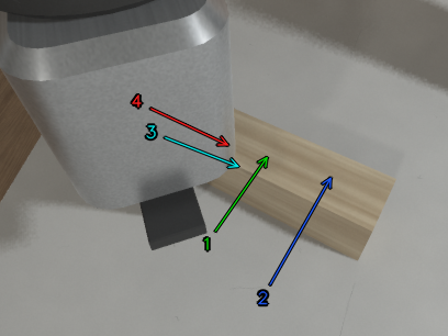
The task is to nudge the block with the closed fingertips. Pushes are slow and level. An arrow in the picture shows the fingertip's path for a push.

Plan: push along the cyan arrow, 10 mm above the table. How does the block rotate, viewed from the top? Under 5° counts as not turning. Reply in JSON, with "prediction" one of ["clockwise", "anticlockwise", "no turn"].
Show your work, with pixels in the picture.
The push goes from (164, 137) to (238, 166).
In the picture, it goes mostly right.
The center of mass is at (289, 179). Projected to the push's height, it's at (288, 186).
The push's line passes through the center of mass.
Pushing right, through the center of mass, slides it with almost no turn.
Answer: {"prediction": "no turn"}
